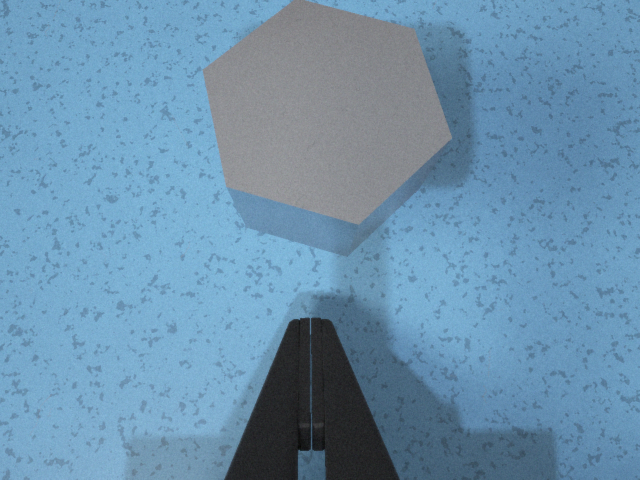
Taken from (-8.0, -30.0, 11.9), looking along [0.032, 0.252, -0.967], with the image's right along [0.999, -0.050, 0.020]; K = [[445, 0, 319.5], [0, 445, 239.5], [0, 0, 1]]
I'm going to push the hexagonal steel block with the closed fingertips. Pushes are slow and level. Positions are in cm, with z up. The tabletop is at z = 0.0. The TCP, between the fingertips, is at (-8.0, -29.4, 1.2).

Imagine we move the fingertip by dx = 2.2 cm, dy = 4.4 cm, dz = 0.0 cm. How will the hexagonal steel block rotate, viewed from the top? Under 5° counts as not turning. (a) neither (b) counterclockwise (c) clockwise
b
